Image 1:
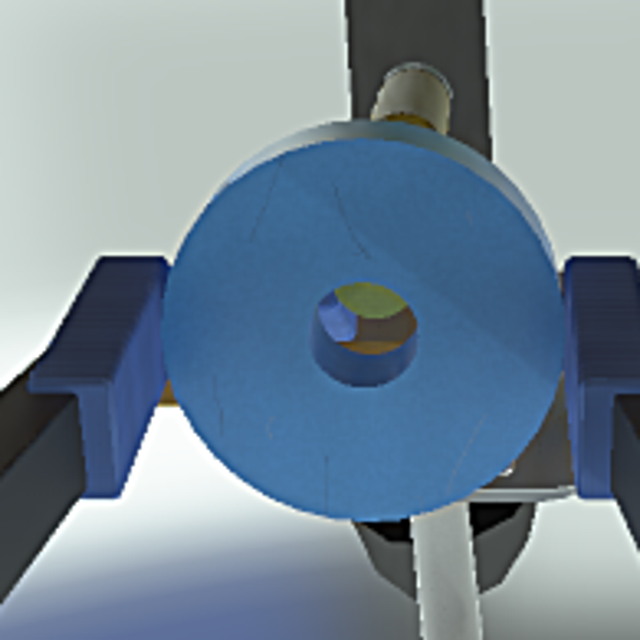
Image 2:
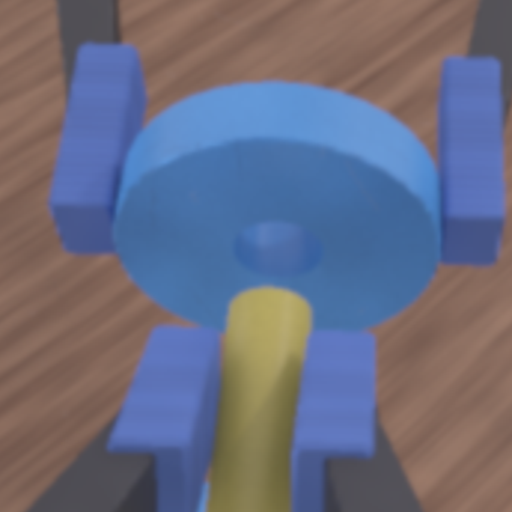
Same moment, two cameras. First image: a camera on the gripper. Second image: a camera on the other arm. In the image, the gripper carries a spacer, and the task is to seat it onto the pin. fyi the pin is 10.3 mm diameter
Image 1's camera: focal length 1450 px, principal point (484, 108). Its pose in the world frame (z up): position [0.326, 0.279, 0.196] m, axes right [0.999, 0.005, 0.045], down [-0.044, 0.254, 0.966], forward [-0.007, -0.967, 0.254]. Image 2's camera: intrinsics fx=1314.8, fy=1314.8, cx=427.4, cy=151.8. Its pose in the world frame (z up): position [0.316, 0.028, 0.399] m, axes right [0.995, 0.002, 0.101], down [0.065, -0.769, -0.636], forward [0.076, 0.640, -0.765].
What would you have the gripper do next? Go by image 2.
It's lined up and straight, so slide it straight on.

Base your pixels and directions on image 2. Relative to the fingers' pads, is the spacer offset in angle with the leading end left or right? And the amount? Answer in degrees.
0°
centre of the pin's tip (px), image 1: (374, 277)
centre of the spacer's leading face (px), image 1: (370, 304)
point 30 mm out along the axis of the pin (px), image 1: (352, 374)
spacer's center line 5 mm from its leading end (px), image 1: (367, 320)
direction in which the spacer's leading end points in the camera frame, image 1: [0.00, -0.20, 0.98]
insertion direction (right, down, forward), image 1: [0.00, -0.20, 0.98]
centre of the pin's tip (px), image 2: (270, 312)
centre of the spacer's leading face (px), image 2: (278, 250)
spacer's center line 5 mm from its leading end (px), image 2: (280, 220)
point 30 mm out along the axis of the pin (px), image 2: (287, 137)
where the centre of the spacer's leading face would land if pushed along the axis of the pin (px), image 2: (272, 312)
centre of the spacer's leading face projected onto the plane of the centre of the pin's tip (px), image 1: (376, 276)
